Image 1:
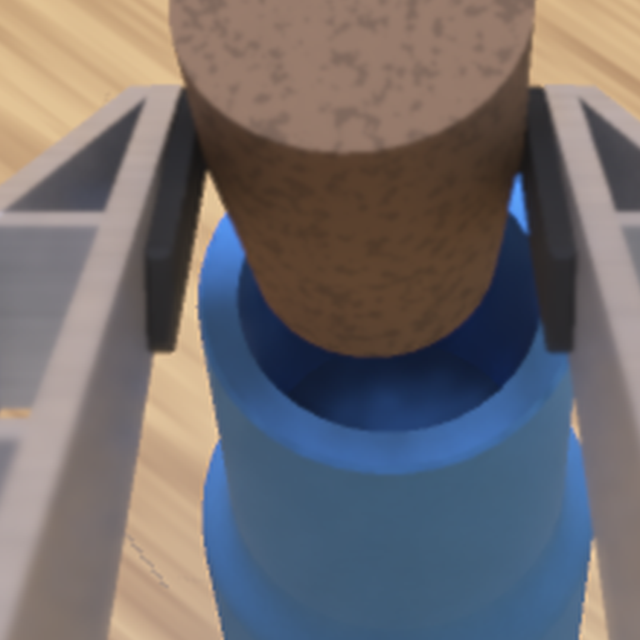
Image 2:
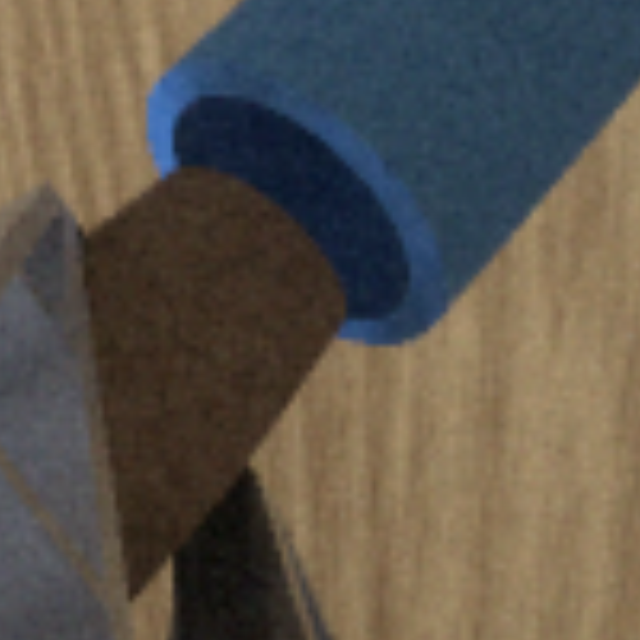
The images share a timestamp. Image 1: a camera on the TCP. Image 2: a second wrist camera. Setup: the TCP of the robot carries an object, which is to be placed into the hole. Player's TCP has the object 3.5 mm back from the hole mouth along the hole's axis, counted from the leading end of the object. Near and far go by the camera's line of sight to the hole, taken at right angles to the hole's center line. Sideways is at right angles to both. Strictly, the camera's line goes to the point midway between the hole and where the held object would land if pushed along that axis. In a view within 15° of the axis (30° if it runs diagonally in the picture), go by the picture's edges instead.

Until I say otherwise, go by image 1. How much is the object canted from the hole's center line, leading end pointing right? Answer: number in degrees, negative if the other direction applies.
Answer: 1
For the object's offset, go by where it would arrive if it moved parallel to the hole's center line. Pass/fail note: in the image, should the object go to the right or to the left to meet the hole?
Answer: To the right
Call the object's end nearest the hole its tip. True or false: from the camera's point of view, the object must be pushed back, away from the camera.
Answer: False
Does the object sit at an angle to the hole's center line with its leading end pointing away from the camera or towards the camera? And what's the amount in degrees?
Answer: 2° towards
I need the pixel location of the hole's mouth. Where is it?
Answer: [389, 291]
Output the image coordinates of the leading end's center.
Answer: [374, 247]
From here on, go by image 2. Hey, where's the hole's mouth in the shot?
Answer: [287, 211]
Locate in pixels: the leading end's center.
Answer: [251, 253]
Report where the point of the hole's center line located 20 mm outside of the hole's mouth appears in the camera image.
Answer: [99, 400]
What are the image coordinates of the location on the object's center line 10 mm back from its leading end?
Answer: [159, 349]
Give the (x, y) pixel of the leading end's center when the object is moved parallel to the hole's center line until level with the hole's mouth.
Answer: [282, 222]
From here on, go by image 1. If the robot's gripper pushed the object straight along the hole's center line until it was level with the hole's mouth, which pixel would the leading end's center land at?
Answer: [375, 272]
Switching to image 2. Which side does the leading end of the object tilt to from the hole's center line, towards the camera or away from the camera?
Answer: towards
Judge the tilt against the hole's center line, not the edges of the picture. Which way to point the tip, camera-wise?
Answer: Away from the camera.
